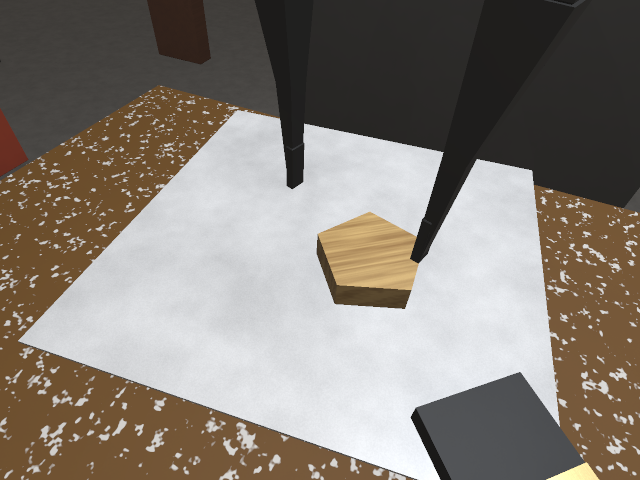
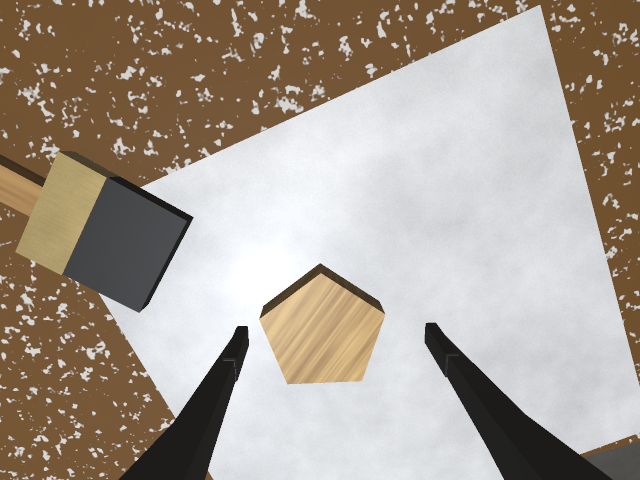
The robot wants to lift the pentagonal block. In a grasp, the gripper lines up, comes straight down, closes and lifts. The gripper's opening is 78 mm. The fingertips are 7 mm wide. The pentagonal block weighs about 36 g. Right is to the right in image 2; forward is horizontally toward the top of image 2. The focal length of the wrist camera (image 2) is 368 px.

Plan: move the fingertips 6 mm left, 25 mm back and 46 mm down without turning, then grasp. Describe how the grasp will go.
It's held firmly, and lifts cleanly.

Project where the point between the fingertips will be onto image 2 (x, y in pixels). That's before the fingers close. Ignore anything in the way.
[321, 336]

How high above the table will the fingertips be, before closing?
11 mm
